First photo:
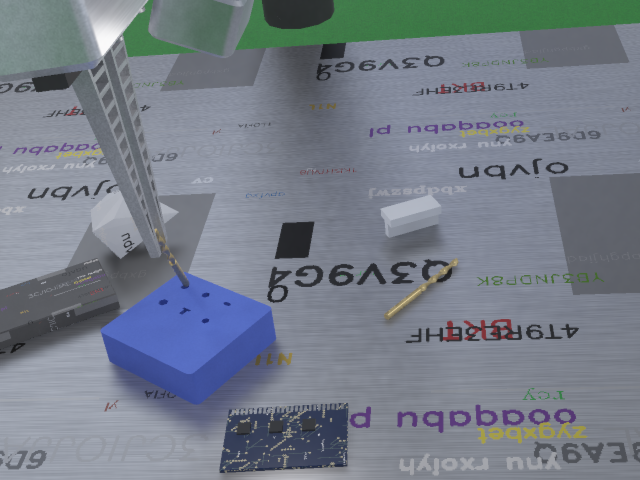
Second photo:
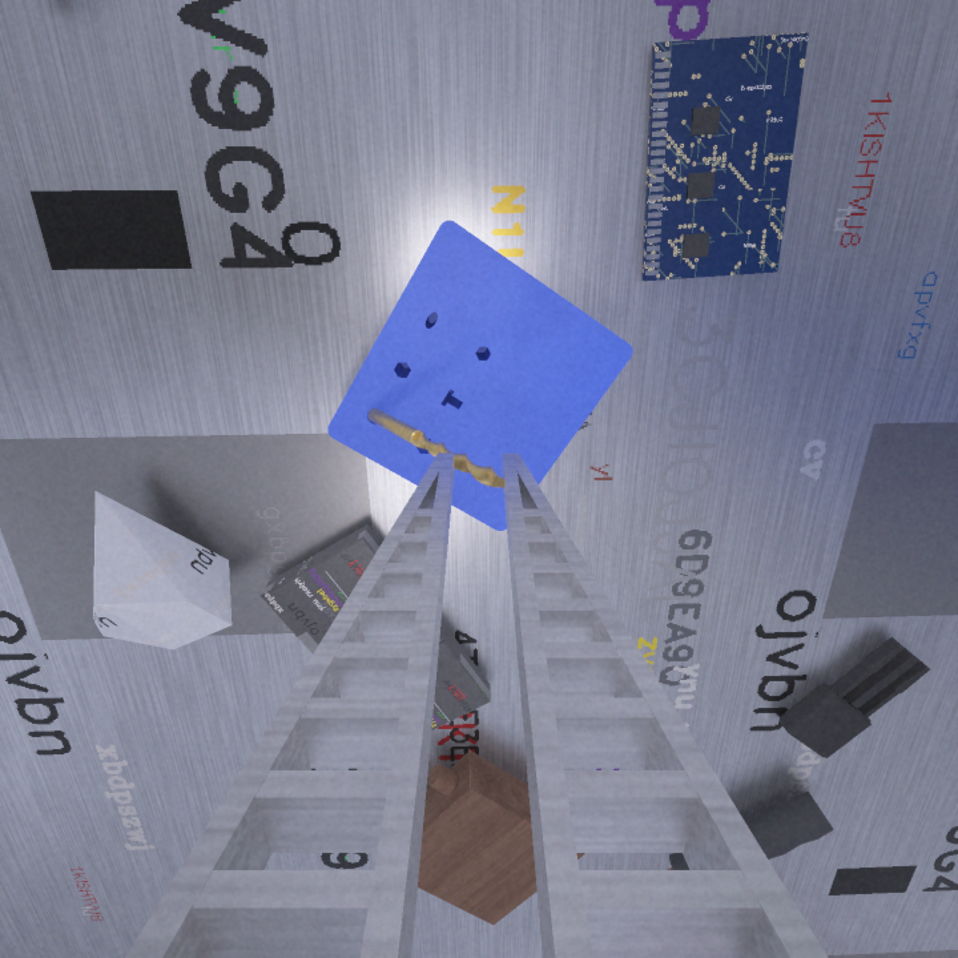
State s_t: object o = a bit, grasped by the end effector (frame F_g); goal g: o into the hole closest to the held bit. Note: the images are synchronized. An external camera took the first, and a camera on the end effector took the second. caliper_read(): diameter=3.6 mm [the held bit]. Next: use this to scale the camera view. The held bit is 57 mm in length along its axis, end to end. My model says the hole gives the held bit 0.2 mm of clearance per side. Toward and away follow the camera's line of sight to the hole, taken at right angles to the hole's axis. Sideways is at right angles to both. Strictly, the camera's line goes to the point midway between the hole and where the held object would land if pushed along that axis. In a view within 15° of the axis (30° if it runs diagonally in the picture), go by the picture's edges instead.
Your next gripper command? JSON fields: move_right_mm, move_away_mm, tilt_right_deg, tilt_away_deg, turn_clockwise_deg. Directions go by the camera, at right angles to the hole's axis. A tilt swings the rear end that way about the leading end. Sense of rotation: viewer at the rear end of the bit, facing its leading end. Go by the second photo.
{"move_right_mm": 0.6, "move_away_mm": 0.8, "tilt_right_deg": -25, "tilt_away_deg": 18, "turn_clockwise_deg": 0}
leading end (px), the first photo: (186, 283)
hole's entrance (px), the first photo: (184, 286)
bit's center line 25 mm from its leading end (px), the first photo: (173, 262)
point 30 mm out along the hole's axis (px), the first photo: (173, 235)
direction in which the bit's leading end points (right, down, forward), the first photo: [0.12, 0.43, 0.89]
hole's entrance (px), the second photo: (375, 416)
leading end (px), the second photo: (373, 414)
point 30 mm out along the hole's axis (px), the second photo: (354, 453)
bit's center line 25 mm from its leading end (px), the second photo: (416, 437)
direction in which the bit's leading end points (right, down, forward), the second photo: [-0.53, -0.30, 0.79]
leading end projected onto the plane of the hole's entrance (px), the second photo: (374, 413)
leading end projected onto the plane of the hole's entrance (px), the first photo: (186, 286)
